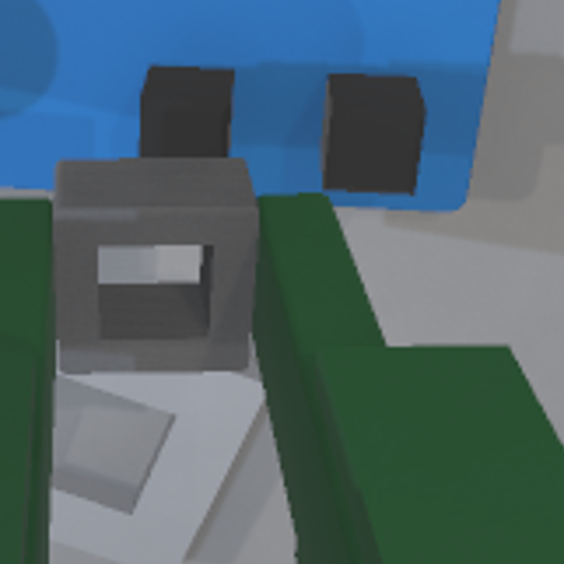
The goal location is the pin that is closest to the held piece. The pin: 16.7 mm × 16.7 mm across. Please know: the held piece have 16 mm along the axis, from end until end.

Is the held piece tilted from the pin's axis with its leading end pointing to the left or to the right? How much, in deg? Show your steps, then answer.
Leading end at (149, 239)
10 mm back along its center line: (152, 272)
If it were straight, that would be at (143, 269)
The difference has a component of 9.8 px to the right
At about 6.32 px/mm, that's 9.8 / 6.32 = 1.6 mm
Its tail end leans asin(1.6 / 10) = 9° that way, so its leading end points to the left
So: left, 9°
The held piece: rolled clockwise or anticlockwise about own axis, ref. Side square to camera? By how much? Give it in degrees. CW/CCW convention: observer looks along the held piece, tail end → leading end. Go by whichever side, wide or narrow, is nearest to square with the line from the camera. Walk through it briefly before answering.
Across its leading end, its midline runs from (57, 240) to (241, 238)
Square to the camera, that would run from (58, 248) to (241, 230)
So it's rolled about 5° clockwise
So: clockwise, 5°
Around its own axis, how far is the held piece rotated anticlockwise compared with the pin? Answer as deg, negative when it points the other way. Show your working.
Across its leading end, its midline runs from (57, 240) to (241, 238)
Matched to the pin, that would run from (57, 240) to (241, 238)
So it's rolled about 0°
So: 0
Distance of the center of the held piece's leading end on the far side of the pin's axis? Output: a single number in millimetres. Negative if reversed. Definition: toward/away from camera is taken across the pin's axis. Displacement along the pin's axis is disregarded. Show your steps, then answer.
Leading end at (149, 239), pin at (183, 145)
Gap along the axis ≈ 26.6 mm
Pushed straight on, it lands at (163, 171)
Its miss has a component of 28.6 px further from the camera
Scale that way ≈ 4.9 px/mm
Offset = 28.6 / 4.9 = 5.8 mm
So: 5.8
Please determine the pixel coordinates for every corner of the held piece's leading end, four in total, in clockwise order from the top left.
(54, 158), (247, 155), (236, 313), (60, 316)
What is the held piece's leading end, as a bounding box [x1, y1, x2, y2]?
[54, 155, 247, 316]
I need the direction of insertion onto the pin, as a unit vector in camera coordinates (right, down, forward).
[0.14, -0.48, 0.87]
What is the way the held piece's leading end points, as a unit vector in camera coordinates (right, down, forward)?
[-0.02, -0.52, 0.86]
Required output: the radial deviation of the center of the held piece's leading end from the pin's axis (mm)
6.4 mm
